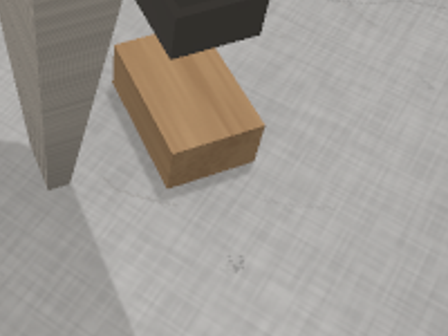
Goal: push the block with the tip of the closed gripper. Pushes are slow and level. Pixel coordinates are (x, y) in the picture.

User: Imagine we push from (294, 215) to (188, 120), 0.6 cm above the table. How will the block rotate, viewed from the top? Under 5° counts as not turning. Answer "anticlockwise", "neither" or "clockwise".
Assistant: neither
